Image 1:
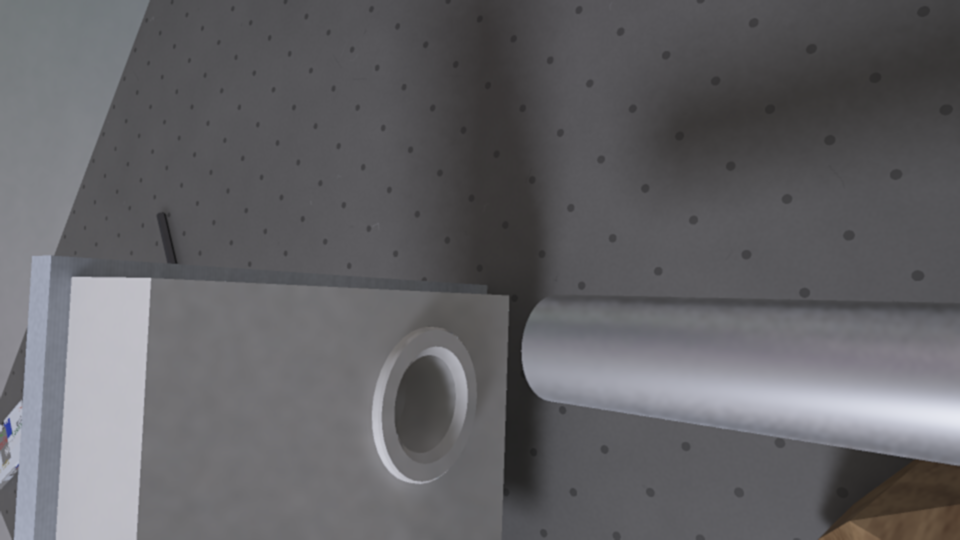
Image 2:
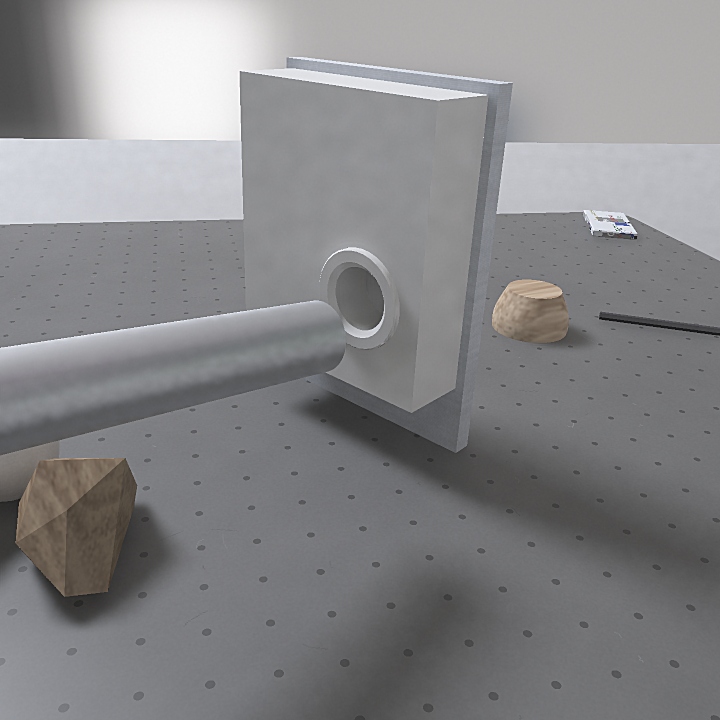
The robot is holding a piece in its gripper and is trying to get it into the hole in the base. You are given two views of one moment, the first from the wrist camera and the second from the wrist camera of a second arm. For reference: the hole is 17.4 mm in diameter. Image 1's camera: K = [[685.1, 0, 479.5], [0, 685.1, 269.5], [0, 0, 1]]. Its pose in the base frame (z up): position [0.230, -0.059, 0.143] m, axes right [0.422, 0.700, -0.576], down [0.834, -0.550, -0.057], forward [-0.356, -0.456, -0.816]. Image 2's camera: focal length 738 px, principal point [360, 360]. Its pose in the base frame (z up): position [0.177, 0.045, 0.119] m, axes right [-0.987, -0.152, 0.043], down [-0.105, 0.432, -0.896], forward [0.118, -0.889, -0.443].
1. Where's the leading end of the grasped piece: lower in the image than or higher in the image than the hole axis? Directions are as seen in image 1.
Higher
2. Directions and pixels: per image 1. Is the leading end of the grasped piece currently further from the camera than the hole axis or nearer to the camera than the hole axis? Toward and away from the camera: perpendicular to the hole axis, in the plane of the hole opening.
Nearer
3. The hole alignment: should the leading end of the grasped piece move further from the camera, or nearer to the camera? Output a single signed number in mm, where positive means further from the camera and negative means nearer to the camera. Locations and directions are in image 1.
2.9
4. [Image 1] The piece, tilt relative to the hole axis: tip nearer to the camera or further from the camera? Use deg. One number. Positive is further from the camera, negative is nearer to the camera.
9
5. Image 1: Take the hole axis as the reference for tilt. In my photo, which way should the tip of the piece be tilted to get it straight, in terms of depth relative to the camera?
Toward the camera
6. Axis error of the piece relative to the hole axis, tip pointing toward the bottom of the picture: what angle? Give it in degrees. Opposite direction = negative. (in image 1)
-1
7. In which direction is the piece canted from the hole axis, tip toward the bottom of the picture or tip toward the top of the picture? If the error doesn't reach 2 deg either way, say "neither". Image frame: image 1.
neither
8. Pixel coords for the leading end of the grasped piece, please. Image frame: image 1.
[556, 347]
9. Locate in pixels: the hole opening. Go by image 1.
[433, 404]
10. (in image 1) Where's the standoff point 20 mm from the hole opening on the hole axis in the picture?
[529, 418]
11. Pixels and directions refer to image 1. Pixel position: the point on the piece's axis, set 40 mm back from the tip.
[831, 371]
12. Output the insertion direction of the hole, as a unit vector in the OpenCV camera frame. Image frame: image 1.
[-0.82, 0.00, 0.58]
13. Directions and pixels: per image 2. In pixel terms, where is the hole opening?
[355, 300]
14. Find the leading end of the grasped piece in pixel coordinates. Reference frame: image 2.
[319, 336]
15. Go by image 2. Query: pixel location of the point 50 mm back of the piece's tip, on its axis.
[125, 375]
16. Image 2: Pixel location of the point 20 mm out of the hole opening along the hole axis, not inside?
[300, 320]
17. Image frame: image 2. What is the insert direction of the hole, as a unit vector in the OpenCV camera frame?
[0.67, -0.30, 0.68]
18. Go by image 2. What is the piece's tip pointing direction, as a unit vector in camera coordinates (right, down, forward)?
[0.66, -0.16, 0.74]
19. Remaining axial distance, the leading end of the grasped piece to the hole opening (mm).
25.2 mm
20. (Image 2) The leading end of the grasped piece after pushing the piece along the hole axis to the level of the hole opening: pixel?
[389, 308]
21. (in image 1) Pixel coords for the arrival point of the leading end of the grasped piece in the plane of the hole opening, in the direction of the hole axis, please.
[431, 338]
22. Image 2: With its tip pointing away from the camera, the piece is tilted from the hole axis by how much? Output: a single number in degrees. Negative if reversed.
5
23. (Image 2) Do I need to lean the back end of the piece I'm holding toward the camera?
No.
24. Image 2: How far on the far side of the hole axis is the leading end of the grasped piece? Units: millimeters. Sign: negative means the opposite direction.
-10.8
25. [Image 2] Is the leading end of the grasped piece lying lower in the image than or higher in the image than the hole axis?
Lower
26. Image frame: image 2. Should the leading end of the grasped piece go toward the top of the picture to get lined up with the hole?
Yes
